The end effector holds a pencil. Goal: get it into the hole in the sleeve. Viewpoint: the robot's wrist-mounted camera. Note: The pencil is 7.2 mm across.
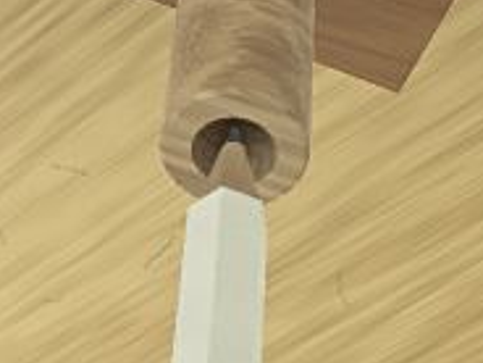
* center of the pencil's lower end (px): x=234, y=130
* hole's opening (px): x=234, y=152
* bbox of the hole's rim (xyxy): [190, 117, 277, 186]
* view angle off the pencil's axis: 34°
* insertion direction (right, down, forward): [0.04, -0.75, 0.66]
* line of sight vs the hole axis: 39°
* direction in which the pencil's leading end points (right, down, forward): [0.03, -0.70, 0.72]
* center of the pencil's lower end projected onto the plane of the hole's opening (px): x=235, y=118
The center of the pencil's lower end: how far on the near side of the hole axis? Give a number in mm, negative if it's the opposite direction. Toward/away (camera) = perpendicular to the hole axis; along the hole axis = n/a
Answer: 3.9
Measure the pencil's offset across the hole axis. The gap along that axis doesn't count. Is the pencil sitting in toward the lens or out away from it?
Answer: in
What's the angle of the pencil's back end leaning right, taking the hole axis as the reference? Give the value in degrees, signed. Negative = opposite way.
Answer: 0
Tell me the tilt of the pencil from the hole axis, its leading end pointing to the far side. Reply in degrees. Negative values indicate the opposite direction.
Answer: 5
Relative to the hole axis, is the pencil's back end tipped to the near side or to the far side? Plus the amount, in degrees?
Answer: near side, 5°
